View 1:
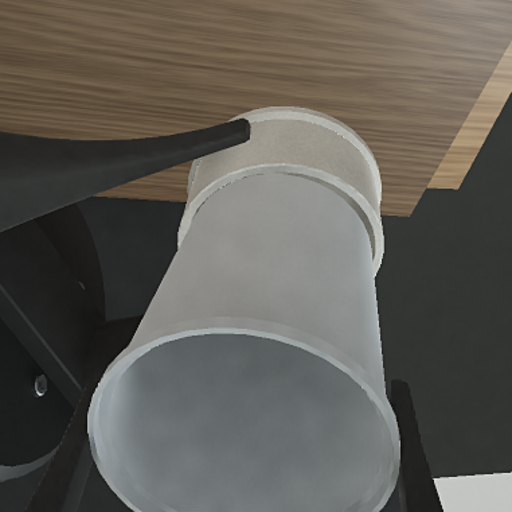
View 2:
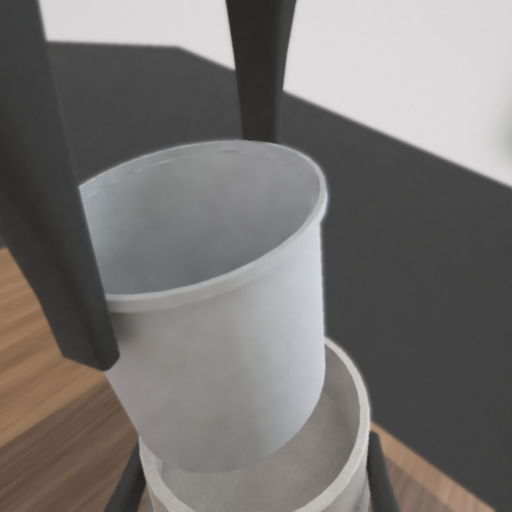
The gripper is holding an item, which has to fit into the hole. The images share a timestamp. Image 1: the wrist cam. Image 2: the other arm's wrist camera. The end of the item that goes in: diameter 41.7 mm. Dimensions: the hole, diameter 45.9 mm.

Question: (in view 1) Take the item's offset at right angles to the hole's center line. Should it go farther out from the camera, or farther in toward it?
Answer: Farther out from the camera, 6.0 mm.
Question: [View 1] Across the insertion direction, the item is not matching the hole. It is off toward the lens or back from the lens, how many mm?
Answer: Toward the lens, 6.0 mm.
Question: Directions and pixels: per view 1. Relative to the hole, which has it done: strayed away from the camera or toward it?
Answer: toward
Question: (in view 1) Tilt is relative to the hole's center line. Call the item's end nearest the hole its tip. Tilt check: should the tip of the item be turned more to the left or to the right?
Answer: left
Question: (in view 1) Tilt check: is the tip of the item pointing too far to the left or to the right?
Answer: right
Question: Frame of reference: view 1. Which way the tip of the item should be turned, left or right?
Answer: It should be turned to the left.
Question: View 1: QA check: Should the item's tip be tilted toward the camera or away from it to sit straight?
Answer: The tip should be tilted 4.1° toward the camera.
